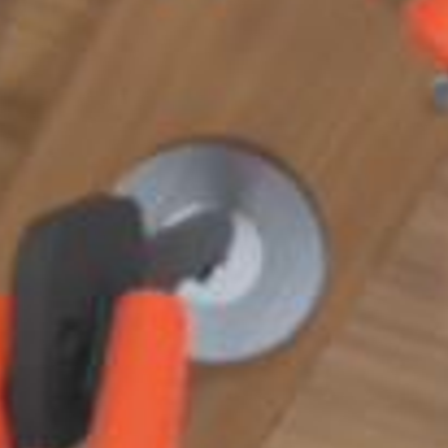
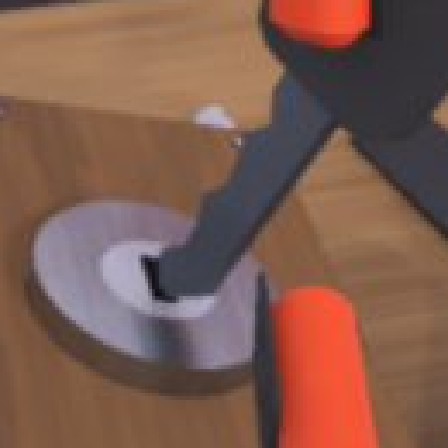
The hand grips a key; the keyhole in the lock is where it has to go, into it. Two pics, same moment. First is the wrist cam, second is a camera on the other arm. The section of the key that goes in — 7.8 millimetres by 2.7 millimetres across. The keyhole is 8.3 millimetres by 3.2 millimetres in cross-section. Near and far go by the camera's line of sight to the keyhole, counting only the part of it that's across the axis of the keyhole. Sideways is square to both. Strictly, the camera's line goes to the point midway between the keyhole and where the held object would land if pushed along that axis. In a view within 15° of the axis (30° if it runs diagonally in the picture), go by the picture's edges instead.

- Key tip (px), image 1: (224, 233)
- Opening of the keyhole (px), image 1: (209, 254)
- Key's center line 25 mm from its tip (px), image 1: (145, 279)
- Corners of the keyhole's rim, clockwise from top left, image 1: (214, 222), (235, 234), (204, 286), (182, 273)
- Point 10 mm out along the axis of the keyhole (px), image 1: (195, 286)
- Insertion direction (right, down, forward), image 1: [0.08, -0.21, 0.97]
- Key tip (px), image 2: (171, 289)
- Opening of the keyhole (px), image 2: (158, 279)
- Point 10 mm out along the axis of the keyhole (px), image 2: (183, 208)
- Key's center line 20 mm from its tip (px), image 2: (267, 158)
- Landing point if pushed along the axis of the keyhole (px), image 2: (166, 304)
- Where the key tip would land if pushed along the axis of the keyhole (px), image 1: (226, 226)
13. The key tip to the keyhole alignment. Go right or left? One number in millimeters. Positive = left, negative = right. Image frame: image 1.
0.7
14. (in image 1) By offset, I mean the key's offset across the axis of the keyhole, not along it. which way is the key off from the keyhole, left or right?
right
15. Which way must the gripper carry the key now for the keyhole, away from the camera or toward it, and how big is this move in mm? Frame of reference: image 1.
Away from the camera, 4.4 mm.
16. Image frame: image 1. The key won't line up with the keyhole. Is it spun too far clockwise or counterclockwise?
It's spun 30.1° too far counterclockwise.
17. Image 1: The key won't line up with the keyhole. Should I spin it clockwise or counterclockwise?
Spin it 30.1° clockwise.
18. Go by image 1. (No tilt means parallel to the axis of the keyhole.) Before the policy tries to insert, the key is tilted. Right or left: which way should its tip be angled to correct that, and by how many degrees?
Left, 13.9 degrees
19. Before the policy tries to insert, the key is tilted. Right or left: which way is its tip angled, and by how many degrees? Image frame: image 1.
Right, 13.9 degrees
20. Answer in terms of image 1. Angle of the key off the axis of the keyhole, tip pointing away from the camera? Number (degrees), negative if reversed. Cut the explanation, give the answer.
4.9
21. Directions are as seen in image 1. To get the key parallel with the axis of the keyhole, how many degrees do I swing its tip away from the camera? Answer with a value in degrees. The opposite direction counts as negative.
-4.9
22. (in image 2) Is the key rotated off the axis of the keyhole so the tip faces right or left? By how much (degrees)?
14.3 degrees left
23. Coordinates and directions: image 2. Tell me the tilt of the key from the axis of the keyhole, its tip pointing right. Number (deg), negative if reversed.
-14.3
